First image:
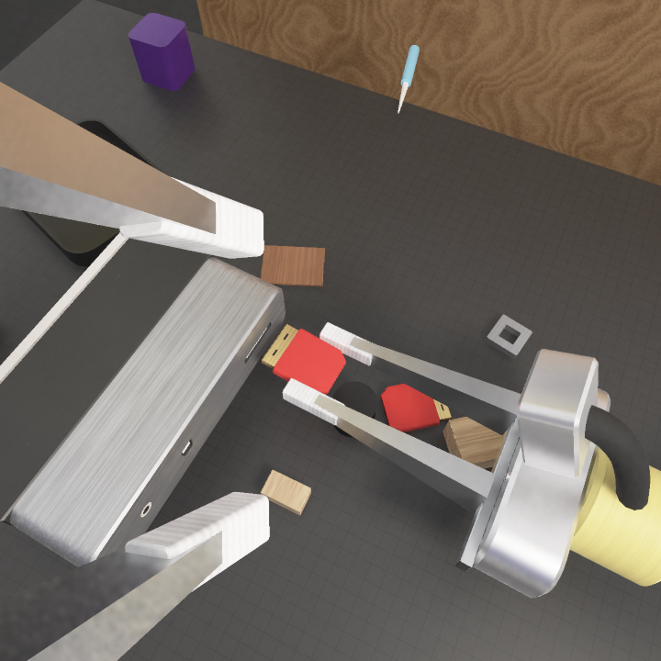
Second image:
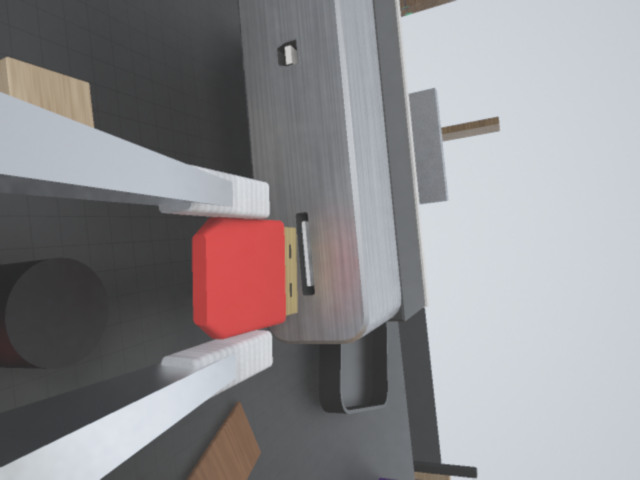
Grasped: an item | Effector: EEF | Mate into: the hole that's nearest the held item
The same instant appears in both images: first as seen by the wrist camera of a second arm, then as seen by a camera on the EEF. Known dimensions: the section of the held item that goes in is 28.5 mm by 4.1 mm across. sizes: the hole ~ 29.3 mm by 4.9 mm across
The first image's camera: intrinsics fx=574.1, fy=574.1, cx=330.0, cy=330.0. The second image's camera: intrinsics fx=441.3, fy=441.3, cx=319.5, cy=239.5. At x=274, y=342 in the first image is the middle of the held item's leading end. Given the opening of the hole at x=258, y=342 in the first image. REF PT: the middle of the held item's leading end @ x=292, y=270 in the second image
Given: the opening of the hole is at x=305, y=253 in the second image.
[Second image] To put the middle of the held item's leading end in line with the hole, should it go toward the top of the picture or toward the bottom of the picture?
Up

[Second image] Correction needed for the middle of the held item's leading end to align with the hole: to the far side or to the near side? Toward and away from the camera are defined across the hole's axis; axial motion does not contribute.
Near side

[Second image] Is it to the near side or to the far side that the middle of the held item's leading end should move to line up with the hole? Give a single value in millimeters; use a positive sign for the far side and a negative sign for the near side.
-1.8

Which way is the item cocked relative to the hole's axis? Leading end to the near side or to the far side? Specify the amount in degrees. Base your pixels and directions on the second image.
Near side, 7°

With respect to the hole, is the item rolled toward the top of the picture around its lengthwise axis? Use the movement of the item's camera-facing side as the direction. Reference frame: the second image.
No

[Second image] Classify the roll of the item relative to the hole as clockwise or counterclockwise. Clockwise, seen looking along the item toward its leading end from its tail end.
Clockwise
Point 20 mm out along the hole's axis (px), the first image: x=287, y=357
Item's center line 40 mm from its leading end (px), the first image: x=333, y=376
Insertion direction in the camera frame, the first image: [-0.88, -0.42, 0.22]
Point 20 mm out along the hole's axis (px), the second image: x=277, y=255
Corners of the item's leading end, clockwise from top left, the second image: x=286, y=227, x=296, y=227, x=298, y=312, x=287, y=312
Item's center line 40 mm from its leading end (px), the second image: x=205, y=279
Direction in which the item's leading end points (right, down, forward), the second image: [0.51, 0.00, 0.86]
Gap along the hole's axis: 7.8 mm
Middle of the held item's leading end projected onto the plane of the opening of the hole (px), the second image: x=302, y=268
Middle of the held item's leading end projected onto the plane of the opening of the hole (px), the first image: x=263, y=337

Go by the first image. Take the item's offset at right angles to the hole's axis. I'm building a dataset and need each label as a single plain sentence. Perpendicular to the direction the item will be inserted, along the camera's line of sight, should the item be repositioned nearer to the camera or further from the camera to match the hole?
It should be repositioned nearer to the camera.
